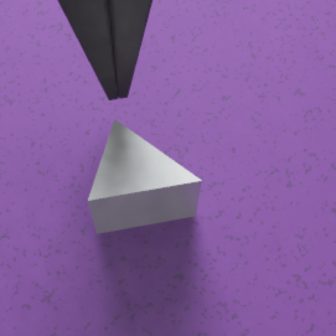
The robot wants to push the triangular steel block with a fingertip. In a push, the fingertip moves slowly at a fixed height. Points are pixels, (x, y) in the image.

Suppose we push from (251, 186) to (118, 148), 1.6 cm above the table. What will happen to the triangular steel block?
It slides, and turns counterclockwise by about 10° (seen from above).
